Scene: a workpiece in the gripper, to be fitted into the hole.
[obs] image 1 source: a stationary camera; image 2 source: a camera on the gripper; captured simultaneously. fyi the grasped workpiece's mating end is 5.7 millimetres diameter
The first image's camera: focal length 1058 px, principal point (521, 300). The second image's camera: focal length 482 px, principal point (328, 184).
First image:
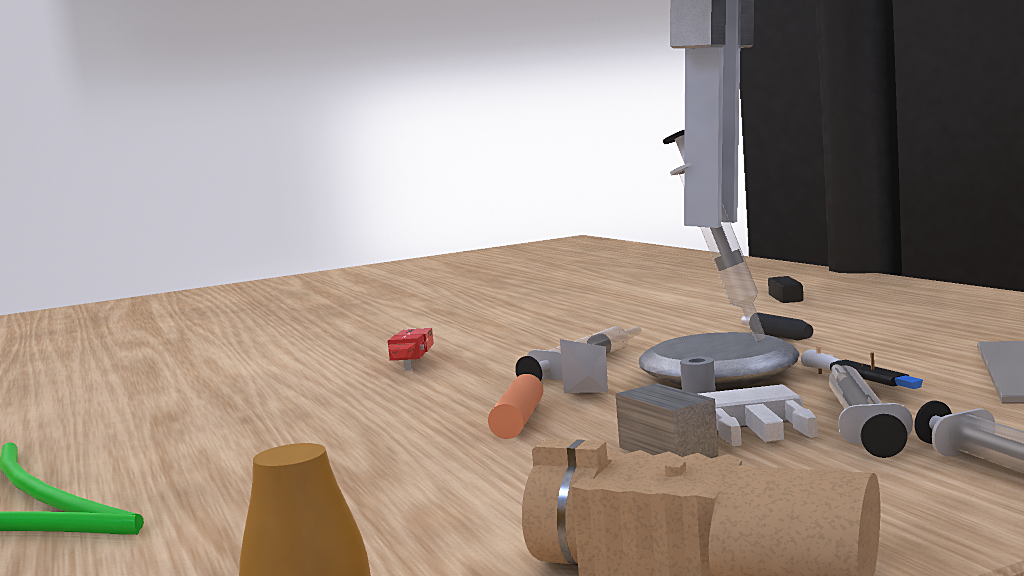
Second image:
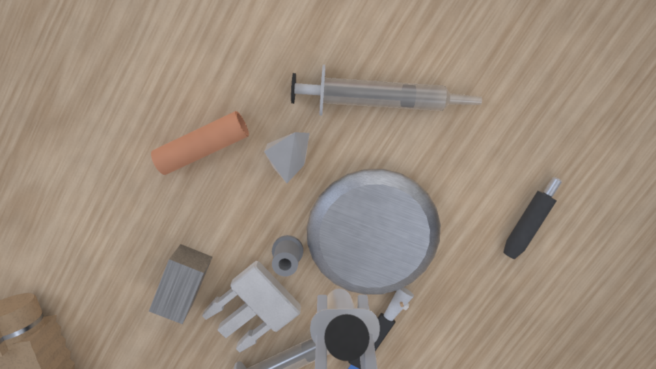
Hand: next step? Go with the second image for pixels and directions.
Tilt the workpiece's back end 20° away from the camera, pivoting on its tip. Move the workpiece 30.1 mm left and 15.3 mm towards the camera. Then guide it straight in.
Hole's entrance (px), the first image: (696, 360)
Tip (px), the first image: (761, 340)
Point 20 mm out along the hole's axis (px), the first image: (693, 314)
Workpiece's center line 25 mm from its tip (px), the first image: (740, 287)
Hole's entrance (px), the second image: (284, 264)
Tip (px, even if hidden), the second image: (337, 296)
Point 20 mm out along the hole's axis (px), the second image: (281, 281)
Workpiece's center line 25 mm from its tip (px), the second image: (339, 303)
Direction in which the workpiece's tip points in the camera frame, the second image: [-0.01, 0.08, 1.00]
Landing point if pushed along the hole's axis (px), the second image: (337, 293)
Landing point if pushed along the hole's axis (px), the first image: (761, 347)
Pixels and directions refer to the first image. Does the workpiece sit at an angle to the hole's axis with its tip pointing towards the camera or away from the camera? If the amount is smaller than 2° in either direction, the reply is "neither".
Towards
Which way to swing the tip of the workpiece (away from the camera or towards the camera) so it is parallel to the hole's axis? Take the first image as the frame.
Away
